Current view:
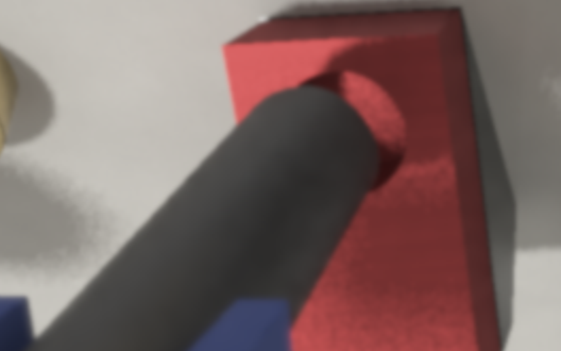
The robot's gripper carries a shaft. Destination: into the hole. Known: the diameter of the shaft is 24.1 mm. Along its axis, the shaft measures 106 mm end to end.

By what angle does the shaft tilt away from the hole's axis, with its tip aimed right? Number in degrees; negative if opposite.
-1

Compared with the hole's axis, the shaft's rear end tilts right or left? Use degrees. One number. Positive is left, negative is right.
-1

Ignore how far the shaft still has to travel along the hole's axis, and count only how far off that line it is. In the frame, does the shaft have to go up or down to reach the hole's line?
It has to go down in the frame.

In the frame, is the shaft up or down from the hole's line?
It's up from the line in the frame.

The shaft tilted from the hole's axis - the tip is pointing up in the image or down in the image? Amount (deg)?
up, 3 degrees

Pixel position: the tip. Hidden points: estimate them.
(311, 150)

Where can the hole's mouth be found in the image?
(342, 135)

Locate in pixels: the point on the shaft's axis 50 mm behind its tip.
(230, 262)

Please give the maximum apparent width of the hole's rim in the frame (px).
134 px

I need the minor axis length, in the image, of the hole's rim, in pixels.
120 px

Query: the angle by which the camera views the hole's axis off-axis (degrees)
21 degrees

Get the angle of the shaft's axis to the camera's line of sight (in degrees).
23 degrees

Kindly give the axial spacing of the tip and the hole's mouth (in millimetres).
21 mm

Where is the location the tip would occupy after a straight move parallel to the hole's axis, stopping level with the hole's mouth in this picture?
(340, 120)

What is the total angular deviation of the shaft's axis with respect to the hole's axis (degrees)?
3 degrees
